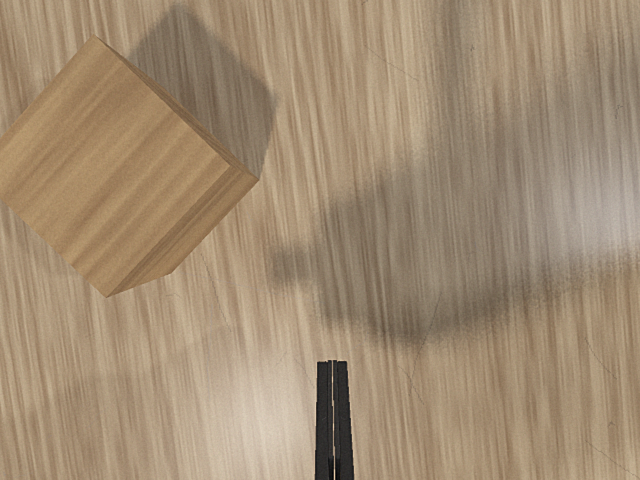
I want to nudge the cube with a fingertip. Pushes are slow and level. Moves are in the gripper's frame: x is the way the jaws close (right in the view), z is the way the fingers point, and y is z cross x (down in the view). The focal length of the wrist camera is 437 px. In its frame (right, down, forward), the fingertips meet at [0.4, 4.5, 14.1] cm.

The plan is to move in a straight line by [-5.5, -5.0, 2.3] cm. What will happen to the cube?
It slides along with almost no turn.

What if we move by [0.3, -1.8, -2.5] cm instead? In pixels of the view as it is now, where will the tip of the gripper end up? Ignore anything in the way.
[346, 401]

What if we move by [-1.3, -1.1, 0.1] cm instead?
[290, 352]

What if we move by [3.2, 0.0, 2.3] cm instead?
[419, 331]

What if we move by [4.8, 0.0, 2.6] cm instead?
[460, 324]

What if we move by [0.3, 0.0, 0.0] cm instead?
[341, 379]

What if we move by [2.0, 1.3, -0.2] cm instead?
[394, 411]

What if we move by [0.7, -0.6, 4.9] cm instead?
[346, 279]
